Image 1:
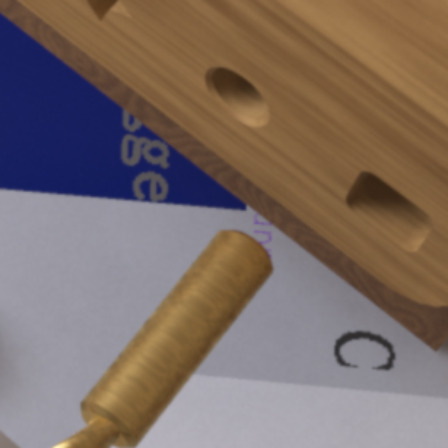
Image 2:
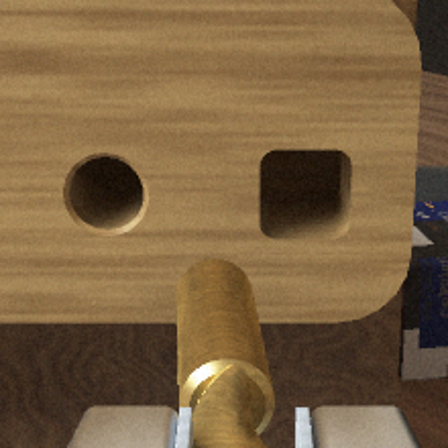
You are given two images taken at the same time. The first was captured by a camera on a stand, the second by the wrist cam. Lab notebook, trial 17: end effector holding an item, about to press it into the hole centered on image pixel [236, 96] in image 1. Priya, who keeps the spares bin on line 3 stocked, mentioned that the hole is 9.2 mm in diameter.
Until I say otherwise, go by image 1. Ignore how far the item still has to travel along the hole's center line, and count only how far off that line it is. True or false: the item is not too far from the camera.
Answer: False
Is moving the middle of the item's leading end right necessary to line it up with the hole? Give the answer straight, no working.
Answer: No
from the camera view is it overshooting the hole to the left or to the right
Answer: to the right
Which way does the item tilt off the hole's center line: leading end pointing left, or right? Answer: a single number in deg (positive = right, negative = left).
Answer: -4
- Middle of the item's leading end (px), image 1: x=248, y=248
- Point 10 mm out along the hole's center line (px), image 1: x=189, y=147
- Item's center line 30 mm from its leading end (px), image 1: x=114, y=417
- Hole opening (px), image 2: x=106, y=195
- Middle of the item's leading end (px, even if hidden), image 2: x=213, y=293
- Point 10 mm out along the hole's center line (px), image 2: x=97, y=217
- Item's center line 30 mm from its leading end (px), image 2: x=226, y=398
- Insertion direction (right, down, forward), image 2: [0.00, -0.38, 0.92]
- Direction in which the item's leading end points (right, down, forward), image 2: [-0.06, -0.38, 0.92]
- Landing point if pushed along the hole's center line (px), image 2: x=216, y=261
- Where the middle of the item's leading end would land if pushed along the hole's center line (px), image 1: x=304, y=187
